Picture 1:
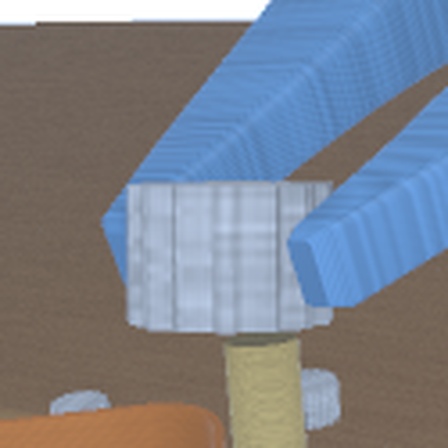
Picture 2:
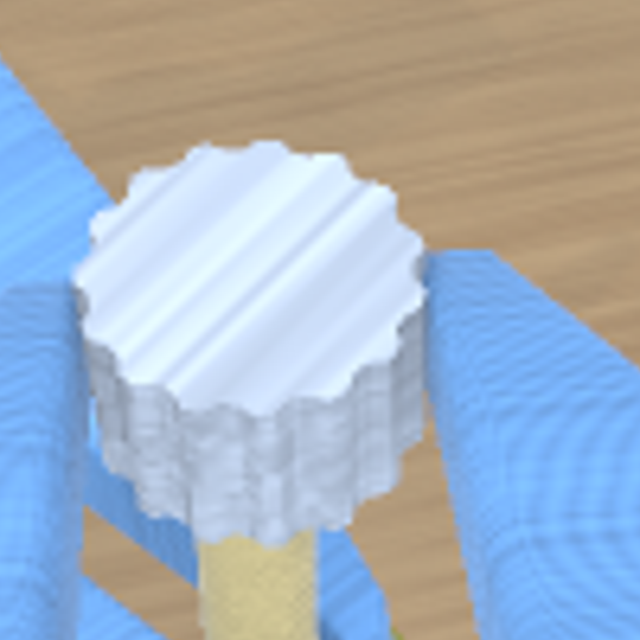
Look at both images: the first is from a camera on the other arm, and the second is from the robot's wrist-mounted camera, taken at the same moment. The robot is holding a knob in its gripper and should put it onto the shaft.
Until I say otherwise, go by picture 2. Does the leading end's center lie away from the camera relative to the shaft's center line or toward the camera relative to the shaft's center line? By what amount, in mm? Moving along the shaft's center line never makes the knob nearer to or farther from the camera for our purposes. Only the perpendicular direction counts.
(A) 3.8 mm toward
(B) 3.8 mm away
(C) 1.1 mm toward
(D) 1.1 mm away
B

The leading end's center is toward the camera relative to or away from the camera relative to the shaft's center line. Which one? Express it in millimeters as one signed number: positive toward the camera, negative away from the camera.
-3.8

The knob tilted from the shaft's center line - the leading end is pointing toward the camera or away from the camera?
away

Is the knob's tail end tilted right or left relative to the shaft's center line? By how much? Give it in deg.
left, 1°
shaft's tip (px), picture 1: [260, 338]
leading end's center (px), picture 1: [229, 320]
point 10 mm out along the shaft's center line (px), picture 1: [252, 241]
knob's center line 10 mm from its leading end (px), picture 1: [229, 220]
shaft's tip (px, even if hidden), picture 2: [252, 481]
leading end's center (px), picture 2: [259, 408]
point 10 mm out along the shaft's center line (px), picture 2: [246, 374]
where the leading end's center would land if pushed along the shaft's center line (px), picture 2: [260, 435]
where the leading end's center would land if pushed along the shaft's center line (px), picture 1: [232, 346]

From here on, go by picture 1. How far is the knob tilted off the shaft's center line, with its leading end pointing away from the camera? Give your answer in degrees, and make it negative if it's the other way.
-4

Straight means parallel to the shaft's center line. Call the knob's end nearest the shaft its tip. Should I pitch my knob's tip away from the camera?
Yes.

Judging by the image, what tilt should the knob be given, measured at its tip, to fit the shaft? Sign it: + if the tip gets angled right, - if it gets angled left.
5°
